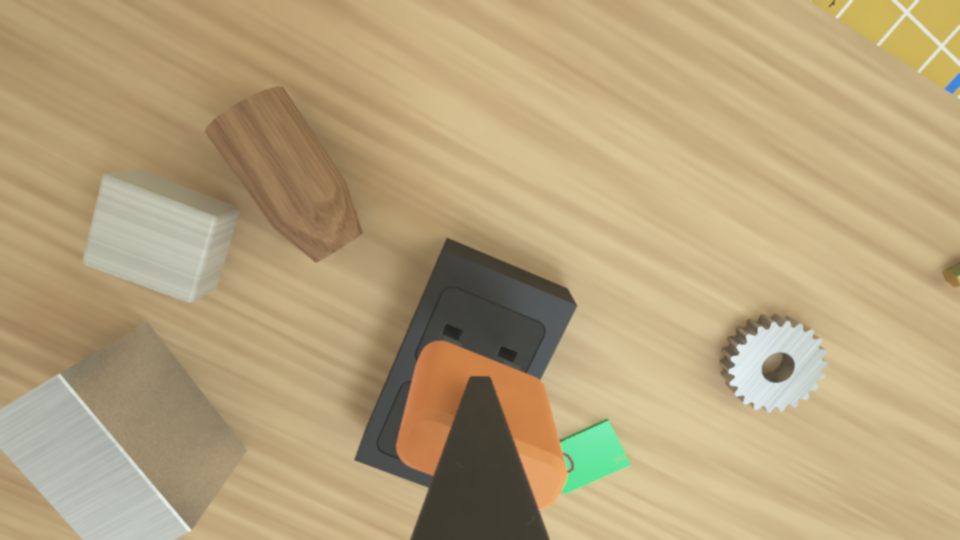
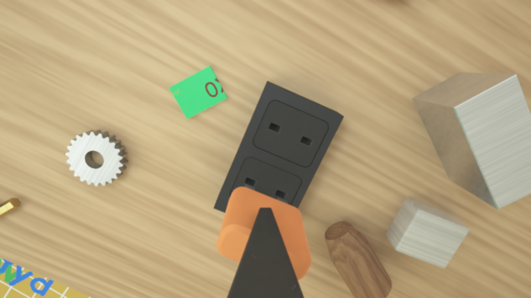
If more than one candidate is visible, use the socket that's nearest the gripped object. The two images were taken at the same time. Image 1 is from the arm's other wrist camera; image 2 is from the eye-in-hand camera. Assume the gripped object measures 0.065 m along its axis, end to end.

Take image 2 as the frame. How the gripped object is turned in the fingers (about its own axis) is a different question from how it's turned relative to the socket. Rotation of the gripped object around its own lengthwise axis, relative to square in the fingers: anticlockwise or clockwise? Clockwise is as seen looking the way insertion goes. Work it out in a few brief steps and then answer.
Across its tip, its midline runs from (244, 186) to (285, 203)
Square in the fingers, that would run from (242, 195) to (287, 195)
So it's rolled about 23° clockwise
Final answer: Clockwise

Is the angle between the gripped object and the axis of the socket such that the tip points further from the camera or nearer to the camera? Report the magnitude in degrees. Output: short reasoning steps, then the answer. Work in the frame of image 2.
If it were straight, the gripped object would be seen about 23° from end-on
It's seen about 23° from end-on
Its rear end leans 23 - 23 = 0°
Final answer: 0 degrees
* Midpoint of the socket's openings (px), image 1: (479, 343)
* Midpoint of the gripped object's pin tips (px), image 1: (480, 356)
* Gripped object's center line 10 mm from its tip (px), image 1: (480, 368)
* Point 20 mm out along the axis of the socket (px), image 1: (480, 366)
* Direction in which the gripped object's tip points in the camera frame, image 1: [-0.01, -0.25, 0.97]
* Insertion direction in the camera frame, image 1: [-0.01, -0.25, 0.97]
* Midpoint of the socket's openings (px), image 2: (265, 188)
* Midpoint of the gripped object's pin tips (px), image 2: (265, 195)
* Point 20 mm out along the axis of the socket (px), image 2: (265, 200)
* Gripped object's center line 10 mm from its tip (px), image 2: (265, 202)
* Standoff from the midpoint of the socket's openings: 11.6 mm
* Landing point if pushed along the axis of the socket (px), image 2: (265, 188)
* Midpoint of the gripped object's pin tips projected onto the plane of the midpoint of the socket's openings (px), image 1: (480, 343)
